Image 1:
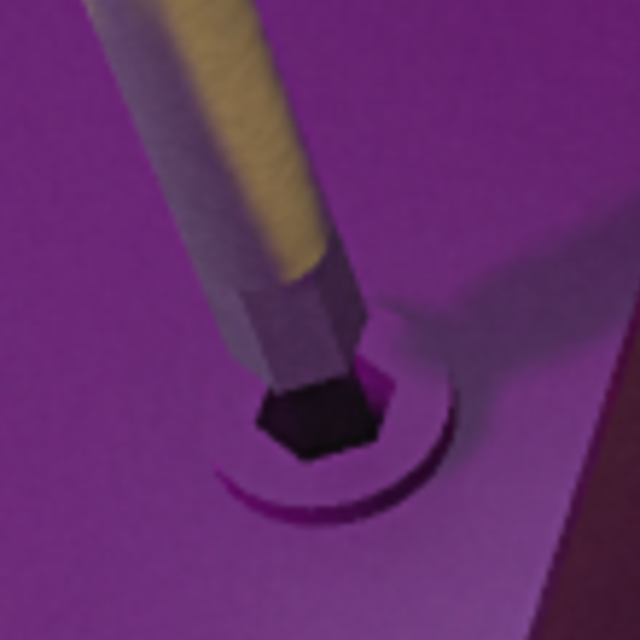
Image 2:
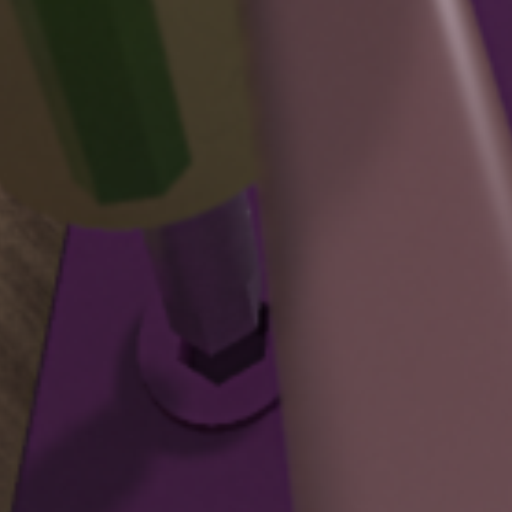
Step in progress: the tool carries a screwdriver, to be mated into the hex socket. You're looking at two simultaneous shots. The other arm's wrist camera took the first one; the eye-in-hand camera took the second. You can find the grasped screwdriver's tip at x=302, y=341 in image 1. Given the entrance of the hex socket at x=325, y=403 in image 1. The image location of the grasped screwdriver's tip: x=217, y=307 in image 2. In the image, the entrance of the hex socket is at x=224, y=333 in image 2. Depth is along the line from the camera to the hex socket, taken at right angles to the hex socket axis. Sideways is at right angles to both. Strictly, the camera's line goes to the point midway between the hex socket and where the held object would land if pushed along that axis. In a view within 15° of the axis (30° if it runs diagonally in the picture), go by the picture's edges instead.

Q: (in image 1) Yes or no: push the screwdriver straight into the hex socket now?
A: Yes. It's lined up and straight, so guide it straight in.
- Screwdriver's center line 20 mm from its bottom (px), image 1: x=214, y=113
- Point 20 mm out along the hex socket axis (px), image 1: x=242, y=186
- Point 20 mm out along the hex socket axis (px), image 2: x=201, y=240
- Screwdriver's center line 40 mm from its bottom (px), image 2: x=163, y=90
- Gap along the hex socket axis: 6.0 mm
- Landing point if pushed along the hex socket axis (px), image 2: x=224, y=333
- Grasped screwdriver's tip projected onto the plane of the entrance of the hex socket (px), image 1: x=326, y=403

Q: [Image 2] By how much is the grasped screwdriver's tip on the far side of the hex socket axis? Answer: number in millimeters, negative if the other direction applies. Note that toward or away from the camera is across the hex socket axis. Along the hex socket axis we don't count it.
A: 0.0
